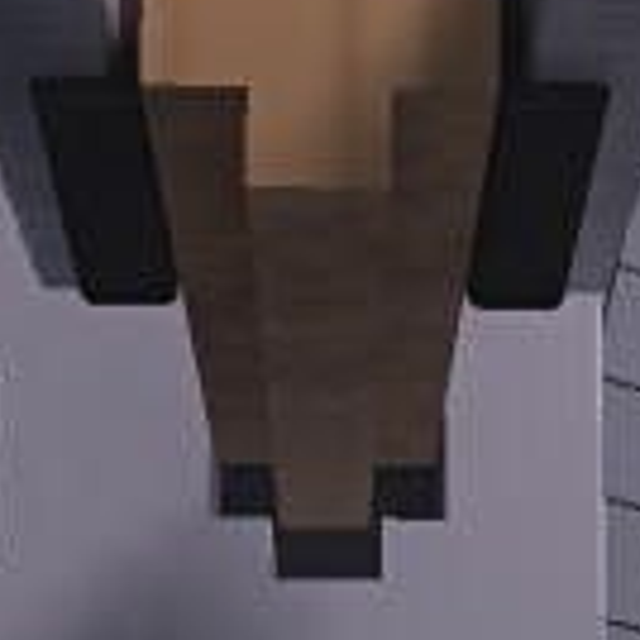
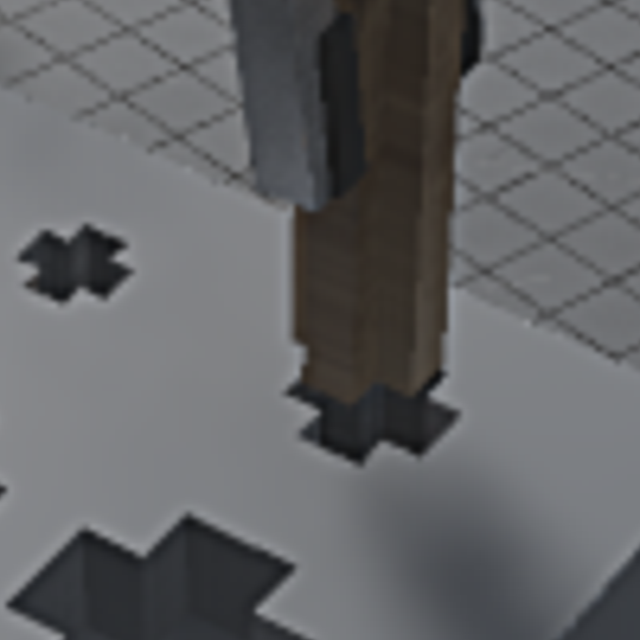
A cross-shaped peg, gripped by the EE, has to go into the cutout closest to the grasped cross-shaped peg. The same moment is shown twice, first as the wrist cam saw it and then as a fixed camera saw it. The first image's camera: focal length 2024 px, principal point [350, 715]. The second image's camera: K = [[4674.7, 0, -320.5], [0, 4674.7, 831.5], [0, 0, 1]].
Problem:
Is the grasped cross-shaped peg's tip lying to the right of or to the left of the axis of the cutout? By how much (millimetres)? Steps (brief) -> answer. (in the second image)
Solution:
Leading end at [367, 352], cutout at [372, 403]
Gap along the axis ≈ 9.1 mm
Pushed straight in, it lands at [365, 400]
Its miss has a component of 7.5 px left
Scale that way ≈ 7.35 px/mm
Offset = 7.5 / 7.35 = 1.0 mm
Answer: Left, 1.0 mm
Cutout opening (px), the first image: [327, 464]
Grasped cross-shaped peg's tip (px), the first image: [326, 422]
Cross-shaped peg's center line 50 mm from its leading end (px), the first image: [322, 183]
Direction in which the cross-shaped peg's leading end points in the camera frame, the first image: [-0.01, 0.17, 0.99]
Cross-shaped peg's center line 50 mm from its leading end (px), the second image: [377, 67]
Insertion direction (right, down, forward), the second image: [0.09, 0.65, 0.75]
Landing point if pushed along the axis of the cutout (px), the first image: [326, 452]
